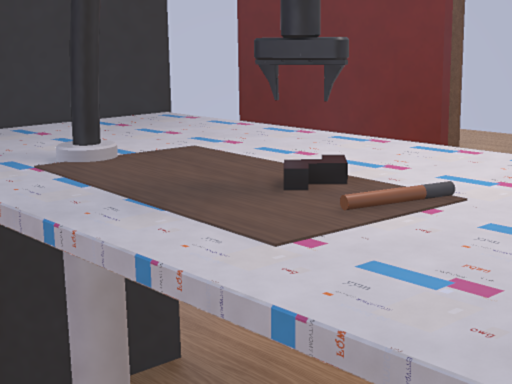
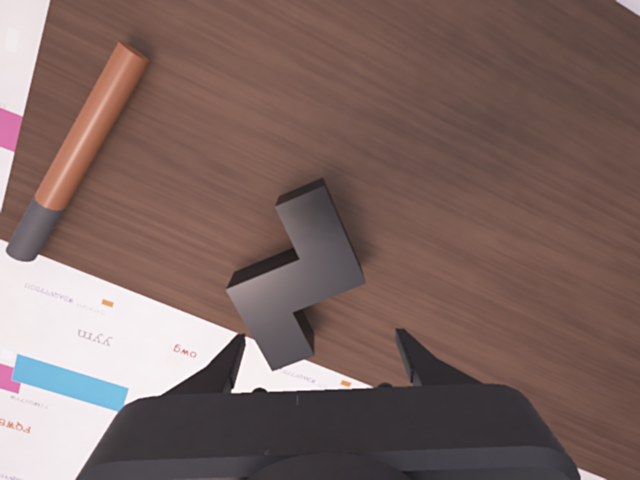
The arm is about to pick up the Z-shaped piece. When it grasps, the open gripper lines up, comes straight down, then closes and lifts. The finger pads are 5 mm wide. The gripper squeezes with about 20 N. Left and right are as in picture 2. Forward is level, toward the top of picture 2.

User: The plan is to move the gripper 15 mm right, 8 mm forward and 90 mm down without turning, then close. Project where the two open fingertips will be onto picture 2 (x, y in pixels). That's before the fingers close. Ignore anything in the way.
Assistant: (293, 244) and (390, 240)

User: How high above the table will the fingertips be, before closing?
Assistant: 10 mm

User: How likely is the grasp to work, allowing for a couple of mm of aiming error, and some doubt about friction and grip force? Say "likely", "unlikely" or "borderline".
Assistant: borderline
